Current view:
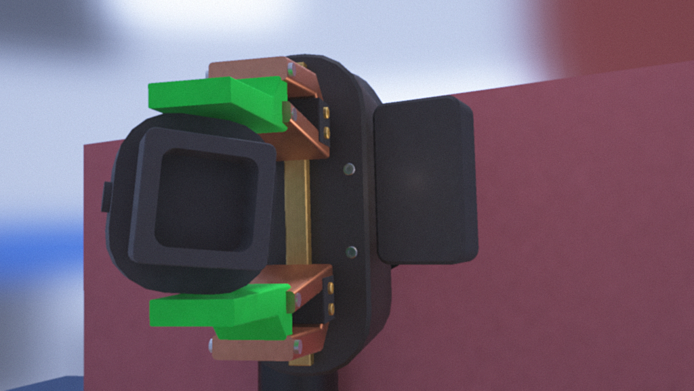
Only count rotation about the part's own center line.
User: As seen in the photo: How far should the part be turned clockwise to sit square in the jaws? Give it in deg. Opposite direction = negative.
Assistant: -6
